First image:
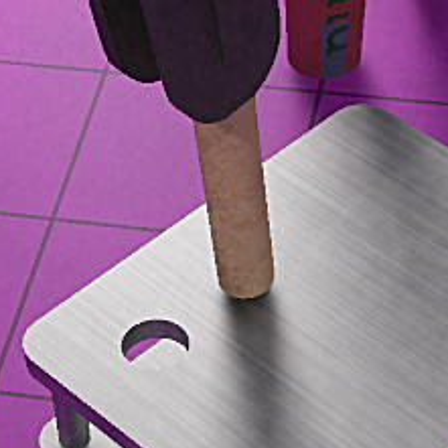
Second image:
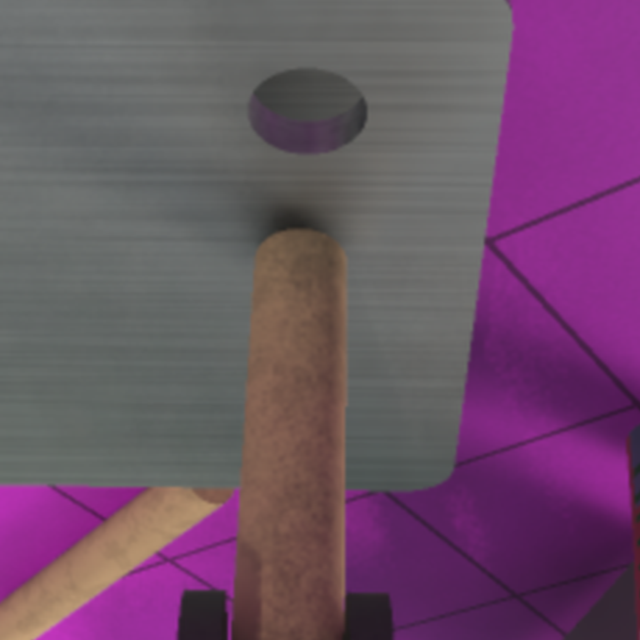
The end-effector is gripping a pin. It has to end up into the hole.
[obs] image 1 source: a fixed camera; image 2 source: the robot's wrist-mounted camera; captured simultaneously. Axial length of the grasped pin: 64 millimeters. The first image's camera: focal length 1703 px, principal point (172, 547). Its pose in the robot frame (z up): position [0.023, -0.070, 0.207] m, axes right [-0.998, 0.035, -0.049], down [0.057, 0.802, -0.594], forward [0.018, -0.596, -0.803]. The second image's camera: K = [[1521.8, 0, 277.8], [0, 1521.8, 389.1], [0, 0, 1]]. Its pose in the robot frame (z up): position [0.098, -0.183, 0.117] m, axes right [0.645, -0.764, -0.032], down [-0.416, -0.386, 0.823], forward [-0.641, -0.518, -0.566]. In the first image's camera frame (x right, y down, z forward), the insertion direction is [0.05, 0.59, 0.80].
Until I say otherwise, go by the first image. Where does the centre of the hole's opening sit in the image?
(155, 344)

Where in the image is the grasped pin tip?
(246, 276)

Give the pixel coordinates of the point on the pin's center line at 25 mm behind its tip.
(229, 154)

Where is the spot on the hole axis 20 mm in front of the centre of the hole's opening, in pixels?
(147, 242)

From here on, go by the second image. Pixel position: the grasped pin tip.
(300, 262)

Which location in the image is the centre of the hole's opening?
(307, 112)

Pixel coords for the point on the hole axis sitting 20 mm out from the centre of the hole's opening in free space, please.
(301, 302)

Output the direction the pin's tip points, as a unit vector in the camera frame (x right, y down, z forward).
[0.03, -0.76, 0.65]

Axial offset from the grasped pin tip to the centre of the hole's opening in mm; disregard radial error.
1.4 mm

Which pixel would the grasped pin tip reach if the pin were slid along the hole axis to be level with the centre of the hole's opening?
(301, 251)

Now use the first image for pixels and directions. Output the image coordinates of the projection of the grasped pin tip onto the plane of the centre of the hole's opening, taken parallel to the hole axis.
(246, 282)

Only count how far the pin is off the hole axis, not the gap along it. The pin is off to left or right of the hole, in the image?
Right

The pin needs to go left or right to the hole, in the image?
Left

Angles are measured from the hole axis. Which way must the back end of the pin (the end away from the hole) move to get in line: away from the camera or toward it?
Away from the camera

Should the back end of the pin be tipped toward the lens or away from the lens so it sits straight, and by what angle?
Away from the lens, 4.1°

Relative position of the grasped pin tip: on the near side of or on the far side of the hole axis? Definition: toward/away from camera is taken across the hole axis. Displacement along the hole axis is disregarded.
far side

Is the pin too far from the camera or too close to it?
Too far from the camera, by 11.5 mm.

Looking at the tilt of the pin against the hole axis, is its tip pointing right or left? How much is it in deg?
right, 4.6°

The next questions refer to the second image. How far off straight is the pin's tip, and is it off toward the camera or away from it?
6.2°, away from the camera

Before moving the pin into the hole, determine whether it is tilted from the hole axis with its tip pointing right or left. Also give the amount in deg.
right, 0.2°
